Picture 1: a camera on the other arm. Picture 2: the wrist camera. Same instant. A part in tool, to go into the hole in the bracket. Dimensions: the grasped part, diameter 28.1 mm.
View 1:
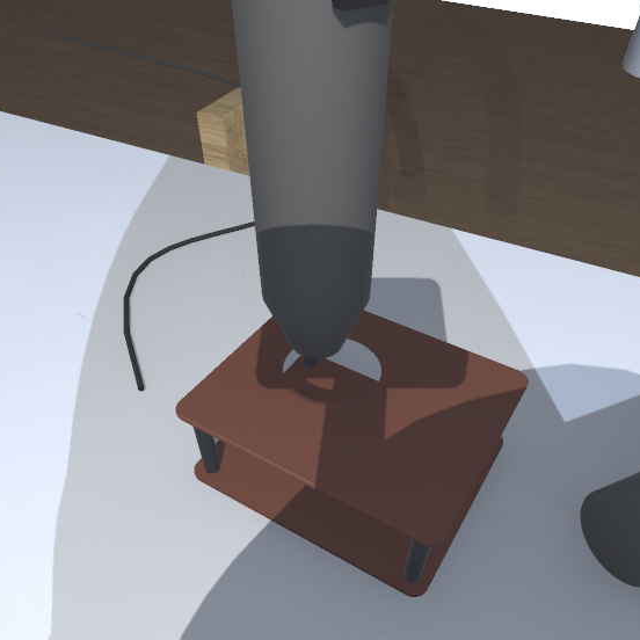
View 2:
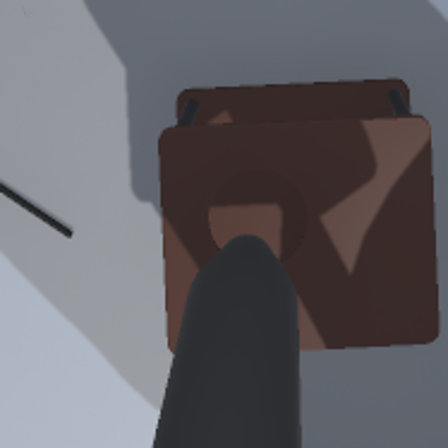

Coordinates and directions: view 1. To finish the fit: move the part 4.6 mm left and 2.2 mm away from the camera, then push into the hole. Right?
No. That move goes the wrong way. Shift the part 4.6 mm right and 2.2 mm away from the camera. Then slide it straight in.
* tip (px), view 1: (316, 341)
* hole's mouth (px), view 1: (332, 365)
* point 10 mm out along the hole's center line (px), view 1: (333, 339)
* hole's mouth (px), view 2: (257, 220)
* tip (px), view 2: (247, 260)
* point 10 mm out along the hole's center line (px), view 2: (256, 242)
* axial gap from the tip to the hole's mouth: 10.9 mm
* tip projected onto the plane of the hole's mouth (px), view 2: (249, 235)
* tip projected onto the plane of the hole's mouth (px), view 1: (317, 369)
